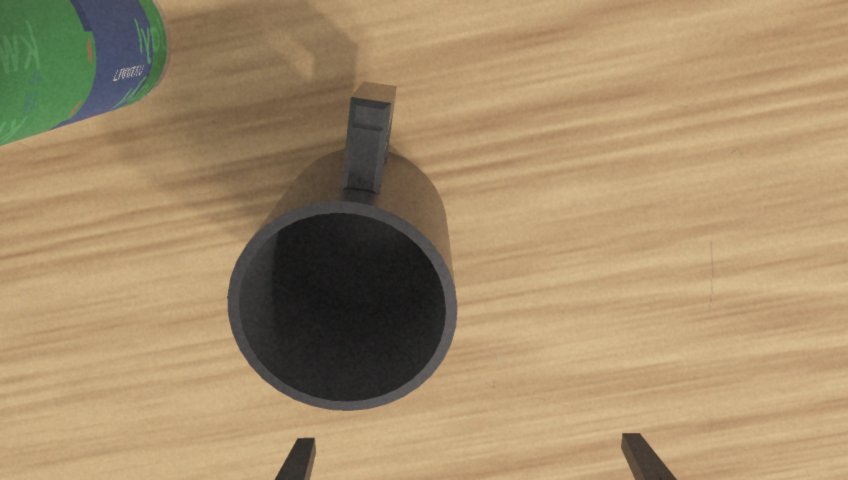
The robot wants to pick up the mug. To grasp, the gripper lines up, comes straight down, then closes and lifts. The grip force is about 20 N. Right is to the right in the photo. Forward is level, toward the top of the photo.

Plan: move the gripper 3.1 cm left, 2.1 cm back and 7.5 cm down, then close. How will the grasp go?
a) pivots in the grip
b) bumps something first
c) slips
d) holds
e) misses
c

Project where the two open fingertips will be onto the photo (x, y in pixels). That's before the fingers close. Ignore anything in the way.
(263, 366) and (469, 363)

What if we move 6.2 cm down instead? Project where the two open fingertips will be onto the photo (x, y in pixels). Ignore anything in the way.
(343, 329) and (568, 326)

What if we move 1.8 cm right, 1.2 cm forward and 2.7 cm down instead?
(394, 347) and (664, 343)

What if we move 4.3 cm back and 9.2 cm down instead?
(356, 393) and (544, 390)

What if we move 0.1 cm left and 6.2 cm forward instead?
(297, 196) and (647, 191)
